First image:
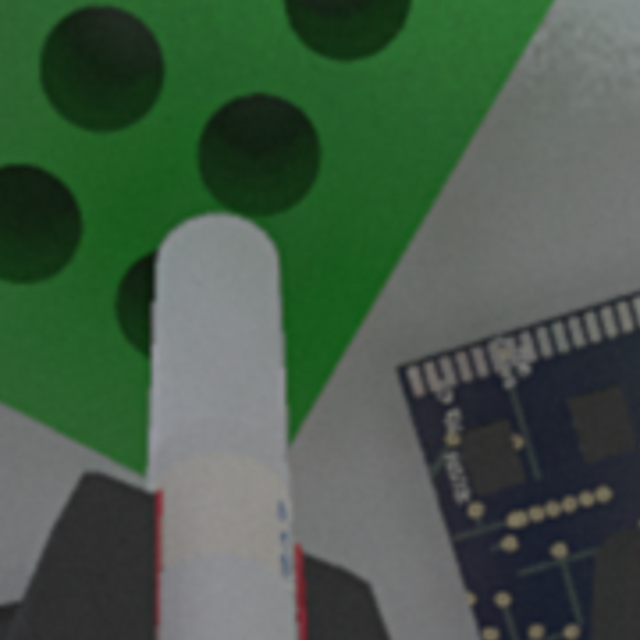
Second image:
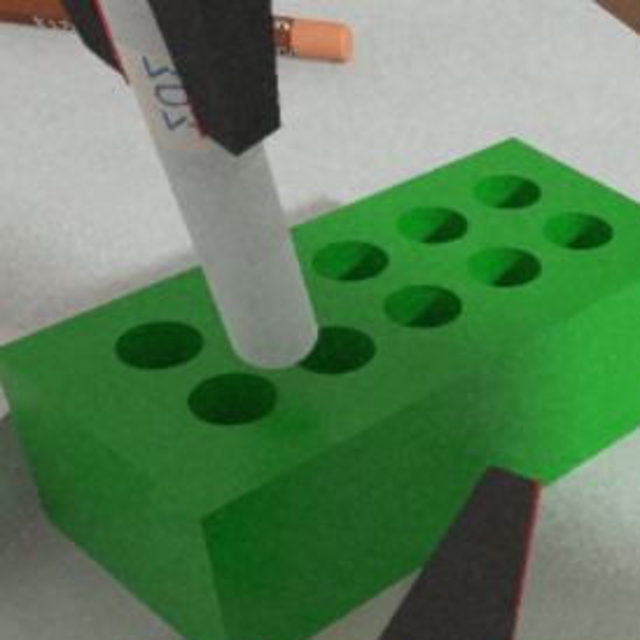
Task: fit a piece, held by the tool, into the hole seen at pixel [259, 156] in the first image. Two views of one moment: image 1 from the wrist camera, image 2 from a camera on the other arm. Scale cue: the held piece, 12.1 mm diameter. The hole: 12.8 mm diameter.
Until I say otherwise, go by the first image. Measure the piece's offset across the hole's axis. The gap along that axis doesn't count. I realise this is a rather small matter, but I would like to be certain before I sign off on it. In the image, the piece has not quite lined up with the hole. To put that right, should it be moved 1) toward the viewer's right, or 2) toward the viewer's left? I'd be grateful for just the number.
1

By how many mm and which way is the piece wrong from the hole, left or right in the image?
4.0 mm left

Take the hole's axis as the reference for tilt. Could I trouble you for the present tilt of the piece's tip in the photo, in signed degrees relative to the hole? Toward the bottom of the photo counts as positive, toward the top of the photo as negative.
-16°

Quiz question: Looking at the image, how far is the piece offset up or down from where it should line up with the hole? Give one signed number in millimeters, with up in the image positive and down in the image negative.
-9.4 mm

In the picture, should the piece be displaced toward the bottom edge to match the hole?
No

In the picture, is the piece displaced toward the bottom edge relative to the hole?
Yes
